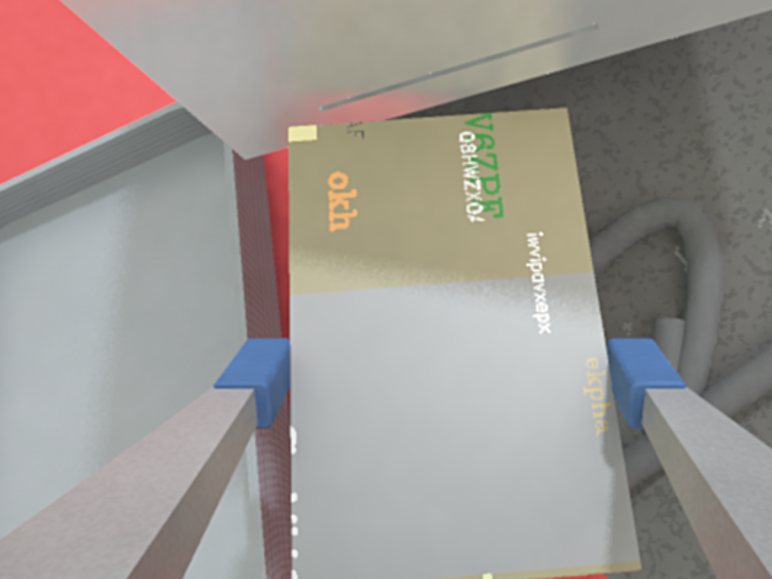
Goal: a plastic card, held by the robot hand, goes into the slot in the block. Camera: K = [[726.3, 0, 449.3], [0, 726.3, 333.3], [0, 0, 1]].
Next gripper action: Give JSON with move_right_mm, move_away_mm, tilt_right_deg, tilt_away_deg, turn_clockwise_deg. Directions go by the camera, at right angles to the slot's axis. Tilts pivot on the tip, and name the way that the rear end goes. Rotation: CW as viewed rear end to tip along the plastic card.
{"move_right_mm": 4.4, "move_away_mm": -9.6, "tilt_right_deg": -2, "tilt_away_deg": -1, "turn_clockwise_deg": -21}
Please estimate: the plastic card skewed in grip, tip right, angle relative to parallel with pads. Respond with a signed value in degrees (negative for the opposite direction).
-5
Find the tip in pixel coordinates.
[428, 118]
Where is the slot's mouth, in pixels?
[449, 70]
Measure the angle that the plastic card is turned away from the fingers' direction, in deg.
50°
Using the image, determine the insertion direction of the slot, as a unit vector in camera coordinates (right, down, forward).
[-0.04, -0.94, 0.35]
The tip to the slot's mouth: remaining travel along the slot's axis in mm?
3.0 mm
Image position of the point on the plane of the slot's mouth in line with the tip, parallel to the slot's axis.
[427, 105]
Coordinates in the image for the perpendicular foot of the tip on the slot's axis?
[450, 84]
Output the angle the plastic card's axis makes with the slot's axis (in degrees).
2°
